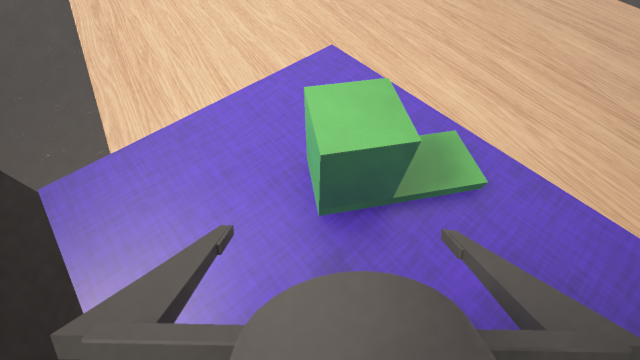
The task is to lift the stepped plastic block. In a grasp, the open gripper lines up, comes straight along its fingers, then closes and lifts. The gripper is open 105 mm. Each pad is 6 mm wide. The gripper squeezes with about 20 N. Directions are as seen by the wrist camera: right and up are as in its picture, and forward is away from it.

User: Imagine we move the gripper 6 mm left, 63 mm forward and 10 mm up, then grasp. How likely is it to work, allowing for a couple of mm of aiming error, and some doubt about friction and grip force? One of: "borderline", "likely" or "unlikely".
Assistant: unlikely

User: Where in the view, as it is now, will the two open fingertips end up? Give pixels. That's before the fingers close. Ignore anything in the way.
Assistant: (253, 200) and (394, 203)

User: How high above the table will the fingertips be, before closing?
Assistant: 10 mm

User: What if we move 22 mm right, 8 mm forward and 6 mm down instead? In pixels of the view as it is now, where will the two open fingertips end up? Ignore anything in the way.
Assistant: (279, 237) and (474, 241)

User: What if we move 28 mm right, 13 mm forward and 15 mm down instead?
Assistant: (291, 252) and (480, 255)

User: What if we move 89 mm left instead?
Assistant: (57, 229) and (265, 233)

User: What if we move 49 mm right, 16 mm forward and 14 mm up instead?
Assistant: (328, 199) and (513, 203)

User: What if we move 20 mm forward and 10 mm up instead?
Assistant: (244, 206) and (425, 209)

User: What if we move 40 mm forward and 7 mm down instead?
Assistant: (253, 228) and (413, 231)

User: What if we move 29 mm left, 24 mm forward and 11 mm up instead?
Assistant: (197, 202) and (373, 206)
